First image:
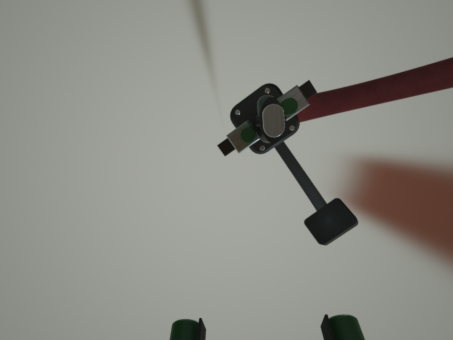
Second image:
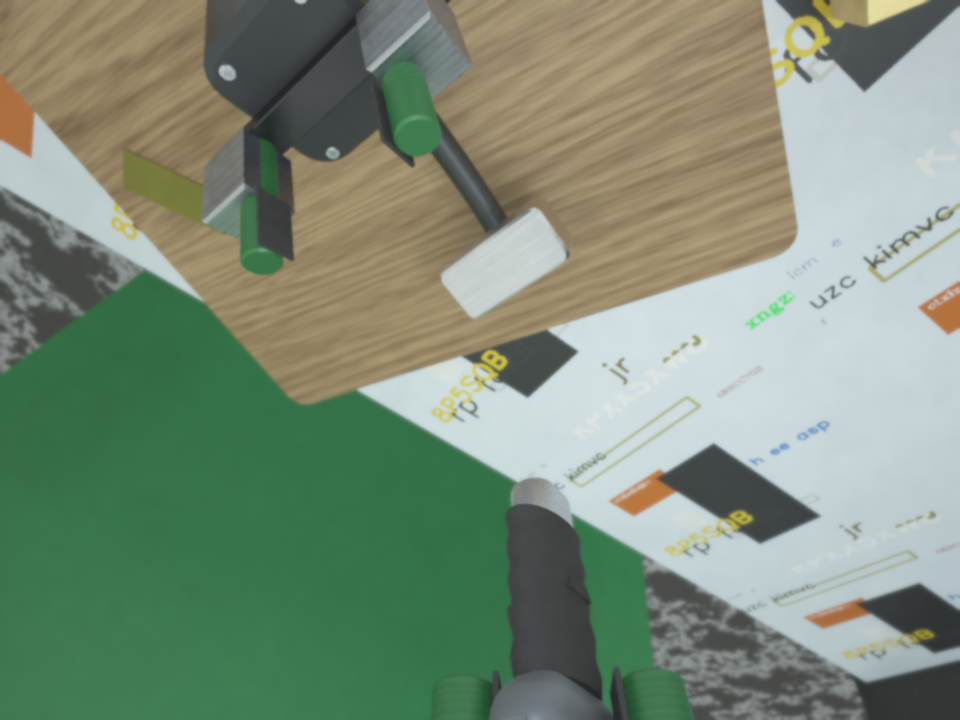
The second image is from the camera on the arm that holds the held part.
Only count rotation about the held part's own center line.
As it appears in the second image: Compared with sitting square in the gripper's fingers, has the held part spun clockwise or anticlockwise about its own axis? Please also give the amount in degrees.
30° anticlockwise
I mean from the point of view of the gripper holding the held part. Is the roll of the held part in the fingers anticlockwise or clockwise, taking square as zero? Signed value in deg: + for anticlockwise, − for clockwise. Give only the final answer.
30
